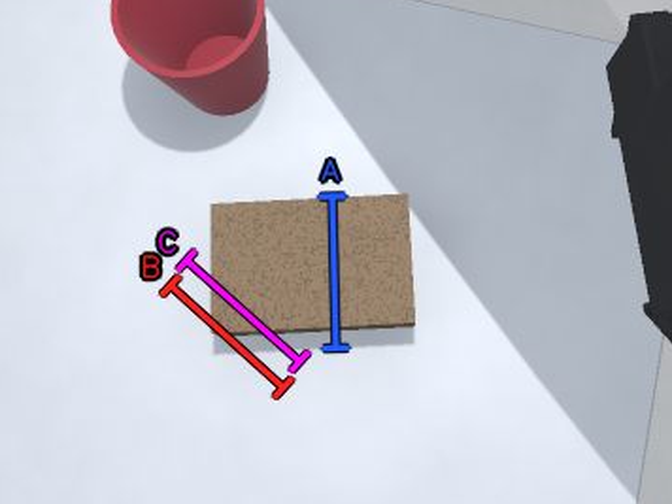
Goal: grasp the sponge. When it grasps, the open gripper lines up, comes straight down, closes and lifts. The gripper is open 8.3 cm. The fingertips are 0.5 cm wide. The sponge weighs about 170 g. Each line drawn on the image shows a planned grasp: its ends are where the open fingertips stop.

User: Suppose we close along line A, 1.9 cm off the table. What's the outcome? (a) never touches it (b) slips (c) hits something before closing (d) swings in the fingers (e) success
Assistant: e
